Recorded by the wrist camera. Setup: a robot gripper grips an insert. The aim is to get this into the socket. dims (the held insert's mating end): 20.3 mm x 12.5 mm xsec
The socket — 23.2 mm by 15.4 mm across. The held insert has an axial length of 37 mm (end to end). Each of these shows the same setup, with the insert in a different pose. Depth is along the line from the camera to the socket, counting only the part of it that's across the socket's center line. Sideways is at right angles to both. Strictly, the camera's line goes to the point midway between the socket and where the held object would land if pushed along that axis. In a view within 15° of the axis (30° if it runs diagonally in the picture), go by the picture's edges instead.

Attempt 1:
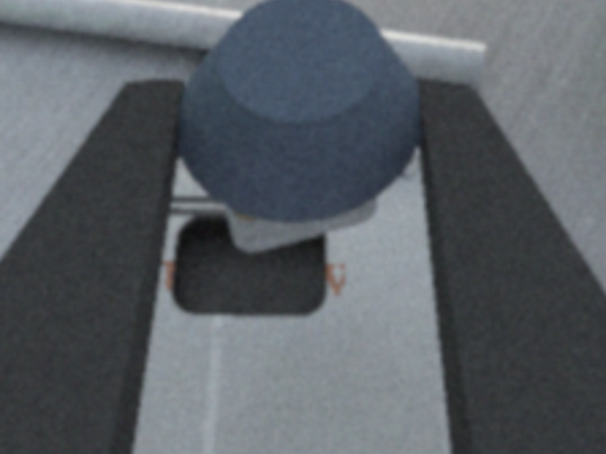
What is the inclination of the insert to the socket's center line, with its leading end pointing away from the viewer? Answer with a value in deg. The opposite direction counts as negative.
2
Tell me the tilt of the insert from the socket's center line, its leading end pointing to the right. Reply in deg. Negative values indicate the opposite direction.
0
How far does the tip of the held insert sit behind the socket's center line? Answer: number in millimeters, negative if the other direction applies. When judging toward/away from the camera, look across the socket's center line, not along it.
-2.2

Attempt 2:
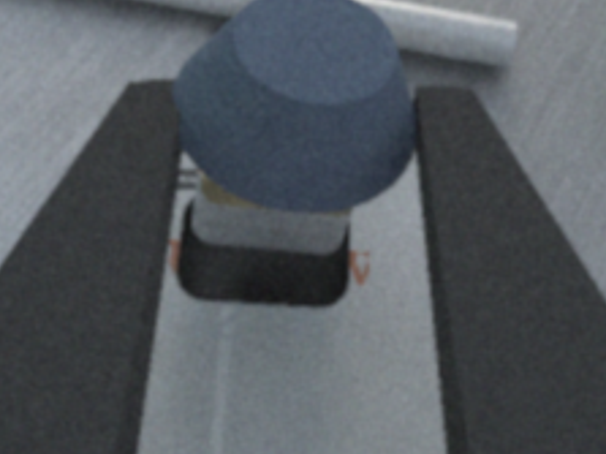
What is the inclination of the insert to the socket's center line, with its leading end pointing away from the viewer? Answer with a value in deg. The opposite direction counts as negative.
-4
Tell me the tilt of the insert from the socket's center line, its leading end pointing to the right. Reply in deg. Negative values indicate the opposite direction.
-6
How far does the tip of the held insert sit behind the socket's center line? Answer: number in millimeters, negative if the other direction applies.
2.8

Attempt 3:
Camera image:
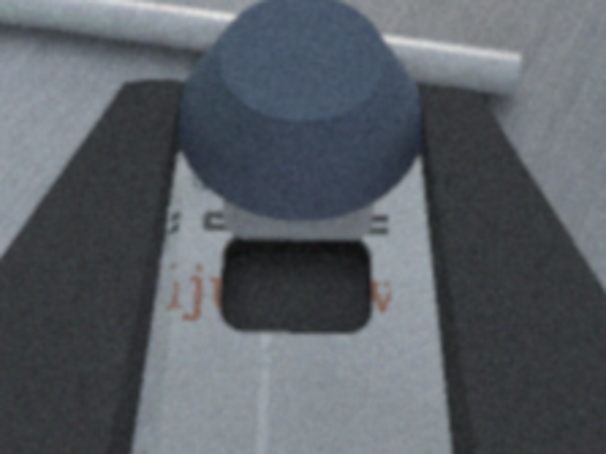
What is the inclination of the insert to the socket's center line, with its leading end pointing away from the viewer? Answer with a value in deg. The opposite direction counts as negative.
0
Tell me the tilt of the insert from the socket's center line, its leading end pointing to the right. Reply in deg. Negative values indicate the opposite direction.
0
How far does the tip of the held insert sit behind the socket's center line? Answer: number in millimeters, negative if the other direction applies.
0.0

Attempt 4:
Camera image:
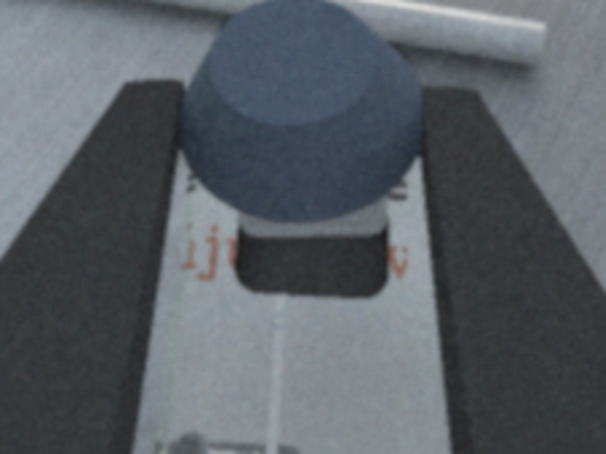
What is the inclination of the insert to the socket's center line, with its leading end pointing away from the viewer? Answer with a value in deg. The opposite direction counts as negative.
0
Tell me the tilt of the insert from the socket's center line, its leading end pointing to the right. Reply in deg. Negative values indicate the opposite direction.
5
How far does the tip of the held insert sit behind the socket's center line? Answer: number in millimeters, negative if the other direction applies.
-2.5

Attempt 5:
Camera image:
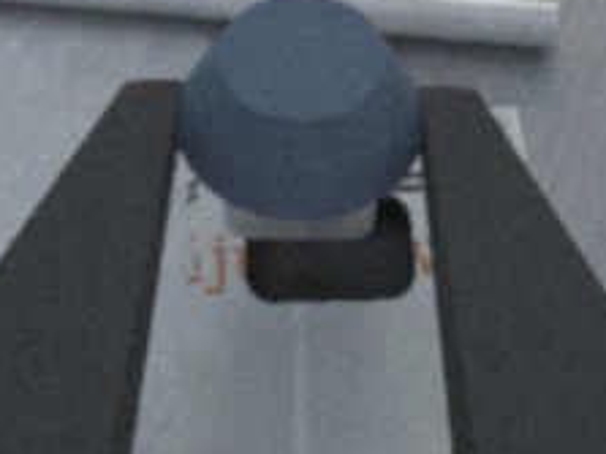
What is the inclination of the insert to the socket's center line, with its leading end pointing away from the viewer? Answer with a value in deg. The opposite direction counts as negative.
2
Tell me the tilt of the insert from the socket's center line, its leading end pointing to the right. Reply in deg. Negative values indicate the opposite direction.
-2
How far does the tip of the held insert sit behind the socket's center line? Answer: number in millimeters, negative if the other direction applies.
3.6

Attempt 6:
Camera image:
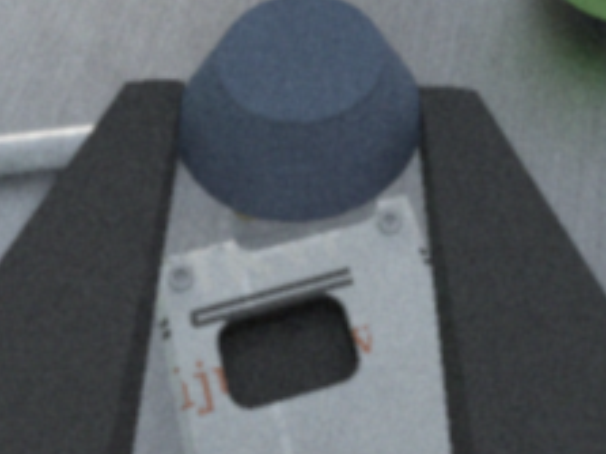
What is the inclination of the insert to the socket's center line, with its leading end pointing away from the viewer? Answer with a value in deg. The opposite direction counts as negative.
0
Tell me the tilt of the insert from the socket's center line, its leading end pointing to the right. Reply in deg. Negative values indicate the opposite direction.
0
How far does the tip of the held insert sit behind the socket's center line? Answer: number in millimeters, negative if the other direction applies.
-0.1

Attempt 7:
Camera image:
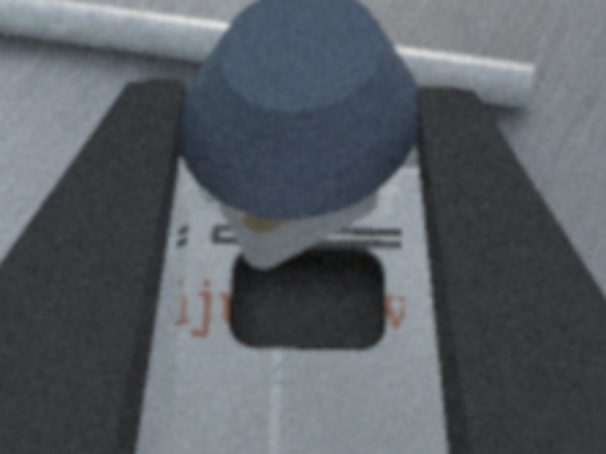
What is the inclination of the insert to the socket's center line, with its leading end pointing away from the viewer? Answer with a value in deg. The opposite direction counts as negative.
-2
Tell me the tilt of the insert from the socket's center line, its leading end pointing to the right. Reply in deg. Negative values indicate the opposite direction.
0
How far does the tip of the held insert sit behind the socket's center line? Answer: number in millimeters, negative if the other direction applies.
1.8

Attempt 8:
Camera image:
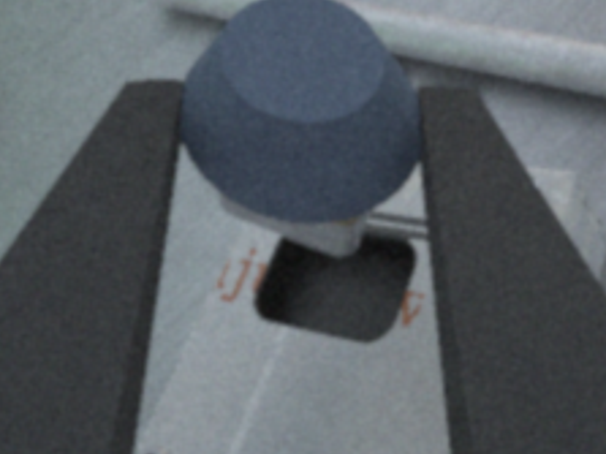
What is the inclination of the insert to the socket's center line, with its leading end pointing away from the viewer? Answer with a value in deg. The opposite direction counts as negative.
23
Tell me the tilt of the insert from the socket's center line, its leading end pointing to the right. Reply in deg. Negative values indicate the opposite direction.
-16
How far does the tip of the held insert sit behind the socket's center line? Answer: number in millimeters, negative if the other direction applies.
3.2
